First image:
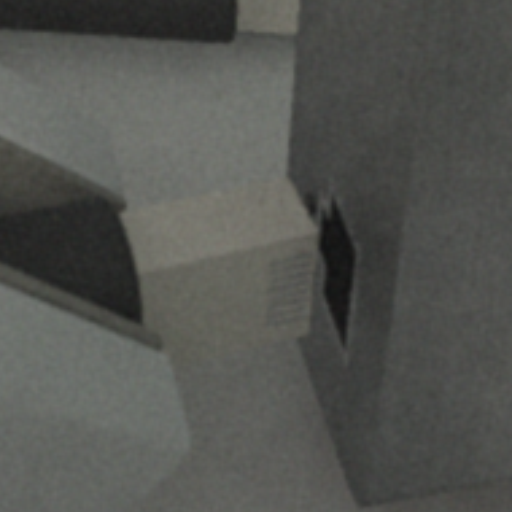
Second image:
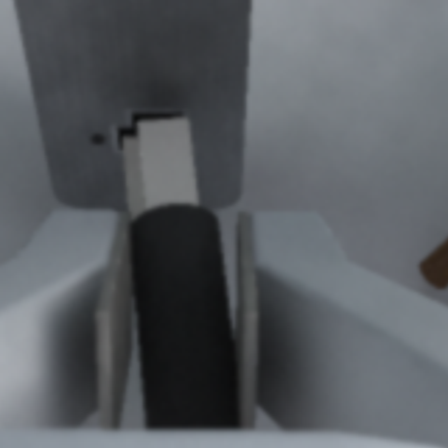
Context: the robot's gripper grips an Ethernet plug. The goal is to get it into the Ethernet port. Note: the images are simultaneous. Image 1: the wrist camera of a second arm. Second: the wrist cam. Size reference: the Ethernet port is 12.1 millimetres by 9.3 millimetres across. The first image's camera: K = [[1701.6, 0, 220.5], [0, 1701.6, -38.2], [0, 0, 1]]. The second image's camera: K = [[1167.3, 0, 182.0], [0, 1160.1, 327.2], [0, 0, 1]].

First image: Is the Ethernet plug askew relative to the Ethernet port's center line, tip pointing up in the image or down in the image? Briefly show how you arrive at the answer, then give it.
Tip at [299, 255]
10 mm back along its center line: [182, 282]
If it were straight, that would be at [179, 272]
The difference has a component of 10.3 px down in the image
At about 12.77 px/mm, that's 10.3 / 12.77 = 0.8 mm
Its tail end leans asin(0.8 / 10) = 5° that way, so its tip points up in the image
Answer: up

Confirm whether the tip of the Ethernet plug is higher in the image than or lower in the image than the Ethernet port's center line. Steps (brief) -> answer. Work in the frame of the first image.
Tip at [299, 255], Ethernet port at [339, 273]
Gap along the axis ≈ 3.9 mm
Pushed straight in, it lands at [345, 248]
Its miss has a component of 24.0 px up in the image
Scale that way ≈ 12.35 px/mm
Offset = 24.0 / 12.35 = 1.9 mm
Answer: higher

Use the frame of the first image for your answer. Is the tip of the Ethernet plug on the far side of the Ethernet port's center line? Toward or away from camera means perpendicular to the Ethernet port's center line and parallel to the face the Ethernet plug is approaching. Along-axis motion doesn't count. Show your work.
The first image: tip at [299, 255], Ethernet port at [339, 273]
The second image: tip at [164, 144], Ethernet port at [158, 138]
Let g be the gap along the axis, d the offset away from the first image's camera, and s the offset downward in the first image
s ≈ -1.9 mm
In the first image it looks 2.9 mm out along the axis: 0.97 g + 0.25 d = 2.9
In the second image it looks 0.7 mm across the axis (right is positive): -0.64 d + 0.77 s = 0.7
Solving: g = 3.9 mm, d = -3.4 mm
Answer: no

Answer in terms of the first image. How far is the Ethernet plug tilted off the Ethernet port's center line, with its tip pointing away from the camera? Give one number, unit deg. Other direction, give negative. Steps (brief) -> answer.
If it were straight, the Ethernet plug would be seen about 77° from end-on
It's seen about 73° from end-on
Its tail end leans 77 - 73 = 4° towards the camera, so its tip points away from the camera
Answer: 4

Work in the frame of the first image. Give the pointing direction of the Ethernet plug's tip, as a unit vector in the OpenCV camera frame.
[0.94, -0.17, 0.29]

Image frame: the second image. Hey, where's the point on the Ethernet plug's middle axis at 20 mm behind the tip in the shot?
[177, 271]

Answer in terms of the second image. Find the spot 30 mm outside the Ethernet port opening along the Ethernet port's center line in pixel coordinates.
[152, 328]

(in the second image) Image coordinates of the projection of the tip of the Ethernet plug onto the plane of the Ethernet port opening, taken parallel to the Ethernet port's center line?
[164, 121]
